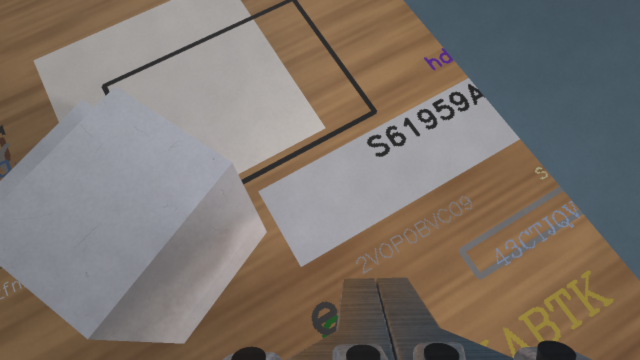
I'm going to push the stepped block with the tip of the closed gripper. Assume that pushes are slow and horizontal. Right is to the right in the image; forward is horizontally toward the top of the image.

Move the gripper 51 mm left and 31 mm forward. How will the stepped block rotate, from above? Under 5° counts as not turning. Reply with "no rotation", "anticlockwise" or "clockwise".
anticlockwise

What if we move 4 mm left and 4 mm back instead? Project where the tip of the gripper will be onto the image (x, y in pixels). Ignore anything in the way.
[357, 333]

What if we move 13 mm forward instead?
[372, 246]
